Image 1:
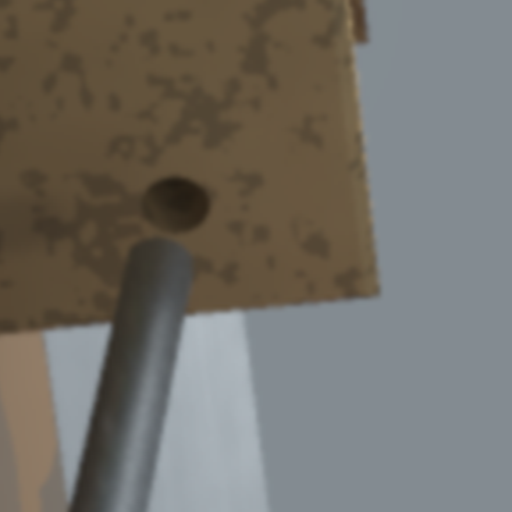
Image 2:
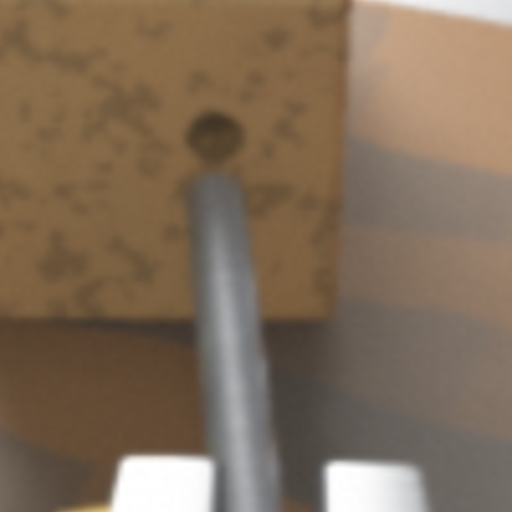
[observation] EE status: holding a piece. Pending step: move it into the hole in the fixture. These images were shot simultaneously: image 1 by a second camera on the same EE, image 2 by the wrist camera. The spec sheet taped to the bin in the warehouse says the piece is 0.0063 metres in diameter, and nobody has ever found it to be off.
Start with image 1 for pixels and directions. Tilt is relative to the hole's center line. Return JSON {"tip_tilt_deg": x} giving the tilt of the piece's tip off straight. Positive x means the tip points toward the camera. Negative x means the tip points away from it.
{"tip_tilt_deg": 6}
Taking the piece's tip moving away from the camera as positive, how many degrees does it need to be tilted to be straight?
6°
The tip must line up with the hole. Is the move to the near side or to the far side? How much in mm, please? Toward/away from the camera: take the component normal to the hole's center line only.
0.2 mm to the near side
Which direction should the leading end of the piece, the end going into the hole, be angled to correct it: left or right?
left
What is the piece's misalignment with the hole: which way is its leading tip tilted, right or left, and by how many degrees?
Right, 7 degrees
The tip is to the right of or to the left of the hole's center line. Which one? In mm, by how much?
1.2 mm left
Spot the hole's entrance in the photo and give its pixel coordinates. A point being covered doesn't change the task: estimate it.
[175, 205]
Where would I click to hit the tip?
[160, 263]
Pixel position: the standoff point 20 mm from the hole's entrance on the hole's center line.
[171, 336]
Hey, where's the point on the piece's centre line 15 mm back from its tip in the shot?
[135, 380]
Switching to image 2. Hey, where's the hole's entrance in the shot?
[215, 138]
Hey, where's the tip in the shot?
[214, 196]
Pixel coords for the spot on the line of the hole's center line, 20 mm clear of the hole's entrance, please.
[212, 252]
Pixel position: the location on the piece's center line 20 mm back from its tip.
[229, 340]
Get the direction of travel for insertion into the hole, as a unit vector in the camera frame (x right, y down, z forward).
[-0.04, -0.48, 0.88]
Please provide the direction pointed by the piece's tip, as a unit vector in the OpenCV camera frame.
[-0.12, -0.59, 0.80]
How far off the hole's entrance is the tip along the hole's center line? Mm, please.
9.0 mm
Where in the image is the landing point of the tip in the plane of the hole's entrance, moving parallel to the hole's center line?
[215, 147]
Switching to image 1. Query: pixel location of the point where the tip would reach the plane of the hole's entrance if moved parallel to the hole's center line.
[162, 206]
